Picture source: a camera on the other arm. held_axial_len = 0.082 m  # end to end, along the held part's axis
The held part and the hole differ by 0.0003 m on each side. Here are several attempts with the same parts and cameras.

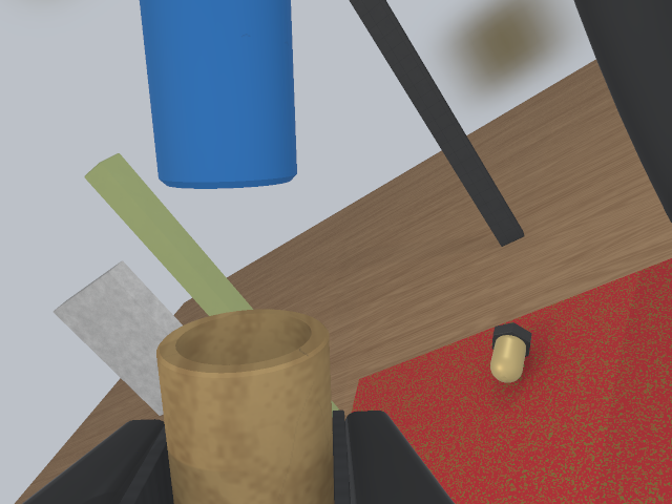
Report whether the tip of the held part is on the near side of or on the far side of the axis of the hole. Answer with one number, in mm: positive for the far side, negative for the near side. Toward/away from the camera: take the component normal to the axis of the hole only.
1.7
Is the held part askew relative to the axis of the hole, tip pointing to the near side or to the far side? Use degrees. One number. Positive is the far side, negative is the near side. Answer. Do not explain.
2

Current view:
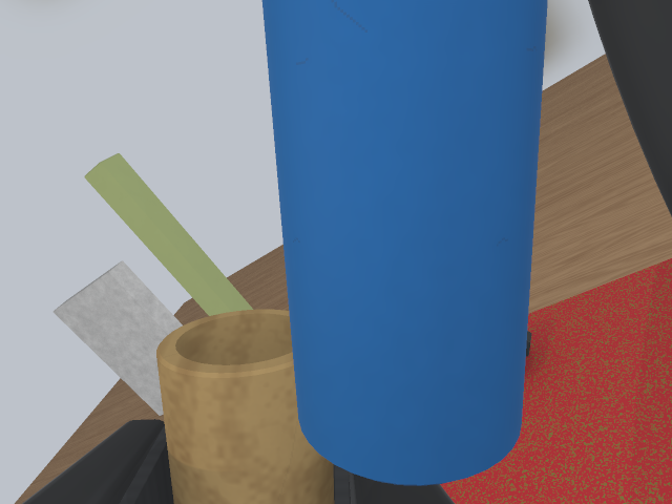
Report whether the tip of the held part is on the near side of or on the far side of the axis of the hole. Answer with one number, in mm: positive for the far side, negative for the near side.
-26.5
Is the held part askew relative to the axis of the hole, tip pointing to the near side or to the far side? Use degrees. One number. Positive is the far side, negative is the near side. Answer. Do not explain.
4

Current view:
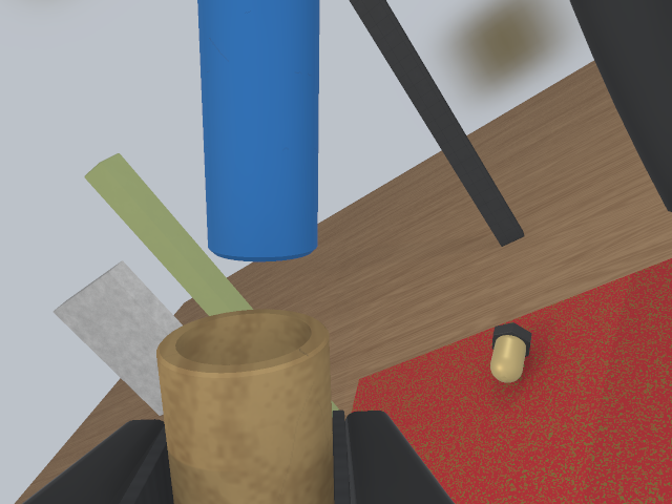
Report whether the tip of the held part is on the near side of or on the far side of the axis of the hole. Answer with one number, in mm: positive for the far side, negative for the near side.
13.9
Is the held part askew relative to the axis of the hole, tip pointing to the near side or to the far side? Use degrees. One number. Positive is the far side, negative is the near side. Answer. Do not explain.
1

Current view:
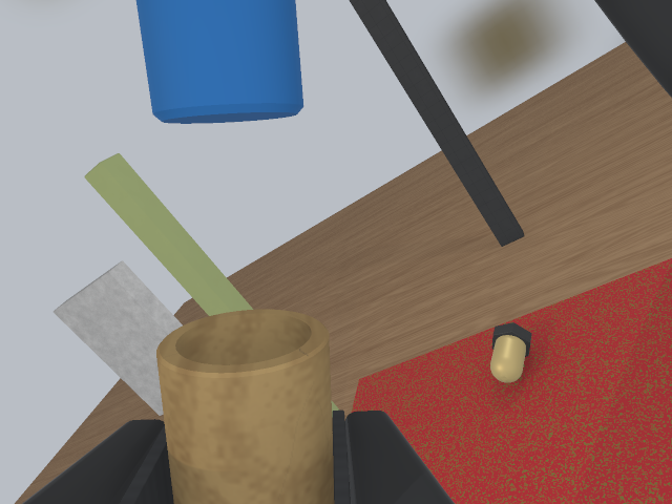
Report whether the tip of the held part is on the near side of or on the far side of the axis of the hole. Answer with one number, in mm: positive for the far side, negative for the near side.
-2.1
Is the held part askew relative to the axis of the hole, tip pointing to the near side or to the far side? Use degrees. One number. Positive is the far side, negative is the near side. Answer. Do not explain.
0

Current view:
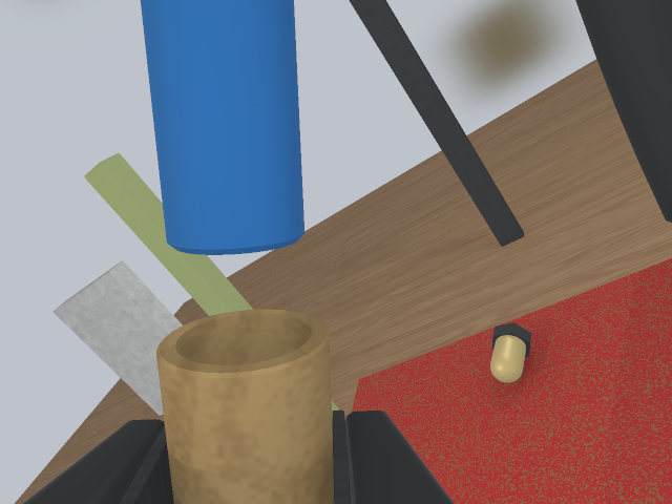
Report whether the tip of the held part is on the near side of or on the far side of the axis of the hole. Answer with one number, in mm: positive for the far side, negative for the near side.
0.0
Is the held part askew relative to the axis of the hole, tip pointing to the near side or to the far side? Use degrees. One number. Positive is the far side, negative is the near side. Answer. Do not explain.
0

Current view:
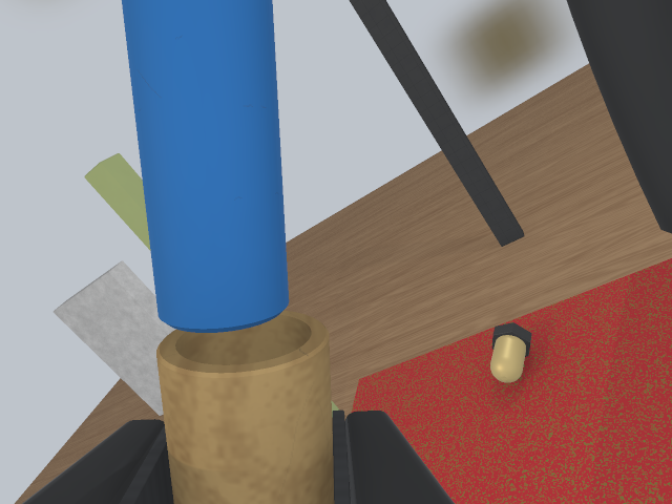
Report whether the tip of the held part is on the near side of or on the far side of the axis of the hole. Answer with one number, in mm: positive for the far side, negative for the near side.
2.1
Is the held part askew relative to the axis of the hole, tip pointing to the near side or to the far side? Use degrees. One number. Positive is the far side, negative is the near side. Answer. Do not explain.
0

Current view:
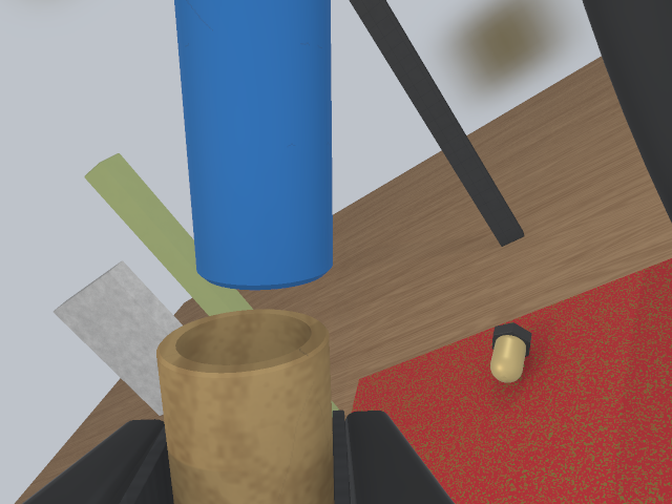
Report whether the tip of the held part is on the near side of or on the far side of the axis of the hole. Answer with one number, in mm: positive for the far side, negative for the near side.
-1.1
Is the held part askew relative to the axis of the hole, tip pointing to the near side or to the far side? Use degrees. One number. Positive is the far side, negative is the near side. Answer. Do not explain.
2
